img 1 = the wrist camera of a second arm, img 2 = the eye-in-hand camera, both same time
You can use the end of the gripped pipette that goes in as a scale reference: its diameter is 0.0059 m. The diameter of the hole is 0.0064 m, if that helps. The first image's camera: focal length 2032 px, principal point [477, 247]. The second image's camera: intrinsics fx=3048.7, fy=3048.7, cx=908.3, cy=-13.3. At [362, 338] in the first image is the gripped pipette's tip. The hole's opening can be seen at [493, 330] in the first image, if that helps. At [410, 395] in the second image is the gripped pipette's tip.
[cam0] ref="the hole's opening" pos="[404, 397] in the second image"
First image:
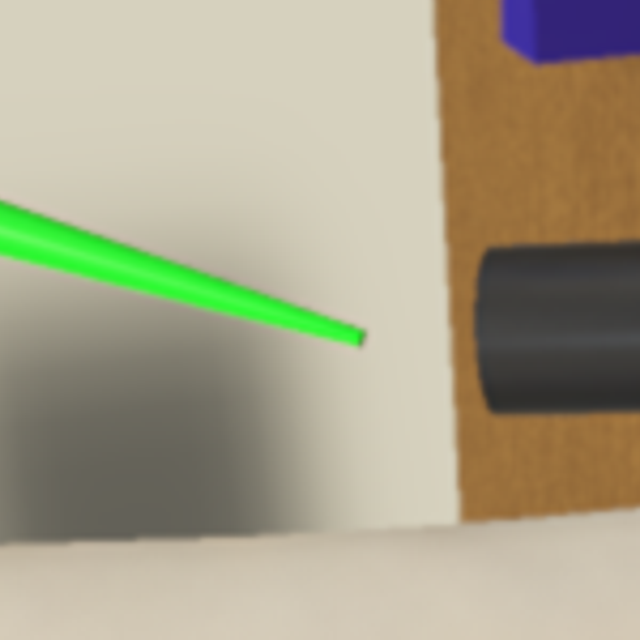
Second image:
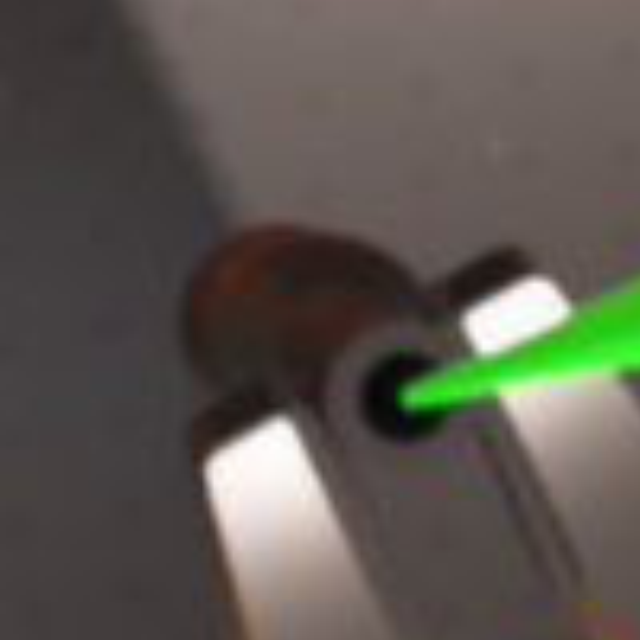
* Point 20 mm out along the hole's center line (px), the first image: [188, 340]
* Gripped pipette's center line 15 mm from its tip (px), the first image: [152, 274]
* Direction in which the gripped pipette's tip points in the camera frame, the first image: [0.93, 0.27, -0.26]
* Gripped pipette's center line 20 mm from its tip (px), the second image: [533, 357]
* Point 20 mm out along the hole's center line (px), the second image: [443, 420]
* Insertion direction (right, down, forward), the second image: [-0.28, 0.06, 0.96]
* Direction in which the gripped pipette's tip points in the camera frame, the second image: [-0.51, 0.23, 0.83]
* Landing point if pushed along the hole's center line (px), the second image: [394, 386]
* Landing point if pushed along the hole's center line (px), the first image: [497, 334]
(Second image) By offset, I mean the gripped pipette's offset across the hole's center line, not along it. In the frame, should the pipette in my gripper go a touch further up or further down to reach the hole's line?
down
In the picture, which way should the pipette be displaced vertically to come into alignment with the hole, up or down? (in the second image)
Down
